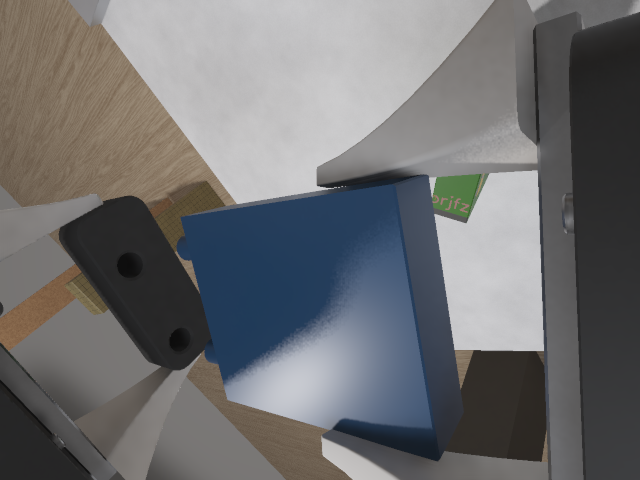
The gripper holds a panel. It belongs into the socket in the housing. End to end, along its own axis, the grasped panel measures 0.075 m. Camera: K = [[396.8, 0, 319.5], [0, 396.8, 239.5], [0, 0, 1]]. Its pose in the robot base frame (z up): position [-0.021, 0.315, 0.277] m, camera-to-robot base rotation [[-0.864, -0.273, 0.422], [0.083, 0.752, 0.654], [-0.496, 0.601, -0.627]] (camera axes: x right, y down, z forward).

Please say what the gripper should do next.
Roll the panel 18° counterclockwise, as seen from its back end. Move the panel 3.1 mm toward the bottom of the picture and 0.9 mm to the far side. Then slide it straight in.
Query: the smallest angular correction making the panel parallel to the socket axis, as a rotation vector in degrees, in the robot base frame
[-1, 2, 0]
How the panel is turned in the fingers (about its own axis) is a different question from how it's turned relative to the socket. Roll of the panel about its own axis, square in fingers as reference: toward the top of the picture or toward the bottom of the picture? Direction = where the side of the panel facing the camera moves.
Down
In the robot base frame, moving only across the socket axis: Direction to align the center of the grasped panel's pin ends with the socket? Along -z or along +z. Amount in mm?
+z, 1.8 mm
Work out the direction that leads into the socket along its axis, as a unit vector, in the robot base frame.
[0.93, 0.37, 0.01]
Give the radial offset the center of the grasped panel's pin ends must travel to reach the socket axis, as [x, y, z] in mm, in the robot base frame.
[-1.0, 2.5, 1.8]
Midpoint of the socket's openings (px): (157, 304)
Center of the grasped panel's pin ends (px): (200, 299)
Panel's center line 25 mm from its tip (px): (256, 303)
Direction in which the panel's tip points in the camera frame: [-0.79, 0.05, 0.61]
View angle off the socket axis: 29°
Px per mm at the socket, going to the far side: 2.6
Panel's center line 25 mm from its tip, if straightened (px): (254, 305)
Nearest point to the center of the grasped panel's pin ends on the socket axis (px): (201, 310)
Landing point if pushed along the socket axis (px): (157, 295)
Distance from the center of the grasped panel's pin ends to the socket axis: 3.2 mm
